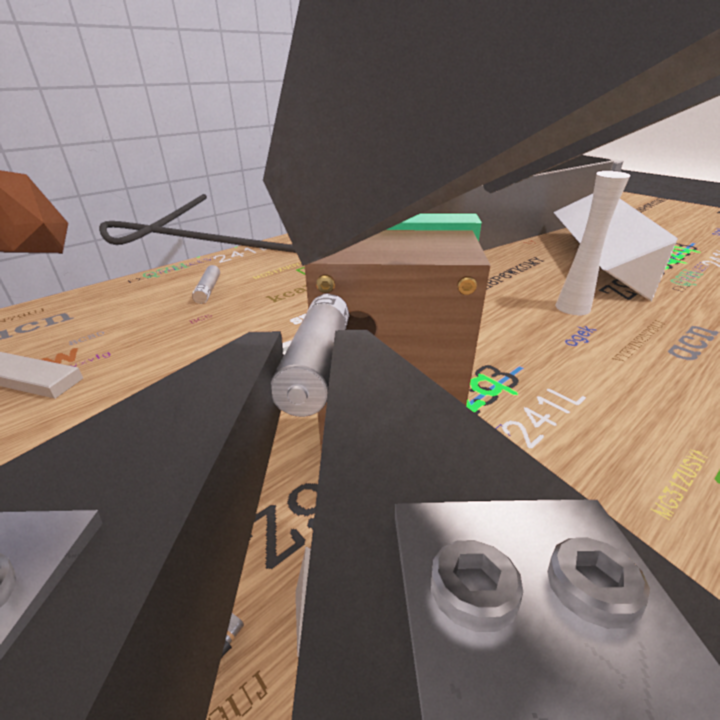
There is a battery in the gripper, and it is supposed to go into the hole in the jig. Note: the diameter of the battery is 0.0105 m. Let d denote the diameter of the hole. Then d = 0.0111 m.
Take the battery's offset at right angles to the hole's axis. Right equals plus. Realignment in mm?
9 mm

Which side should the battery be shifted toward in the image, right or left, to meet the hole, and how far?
Right, 9 mm

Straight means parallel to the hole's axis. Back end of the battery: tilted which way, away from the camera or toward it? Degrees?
Toward the camera, 9°

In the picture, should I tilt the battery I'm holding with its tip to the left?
Yes

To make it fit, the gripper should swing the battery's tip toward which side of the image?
Left

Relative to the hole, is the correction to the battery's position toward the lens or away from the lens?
Away from the lens

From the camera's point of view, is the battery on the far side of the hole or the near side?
The near side

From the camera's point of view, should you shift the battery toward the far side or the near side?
The far side
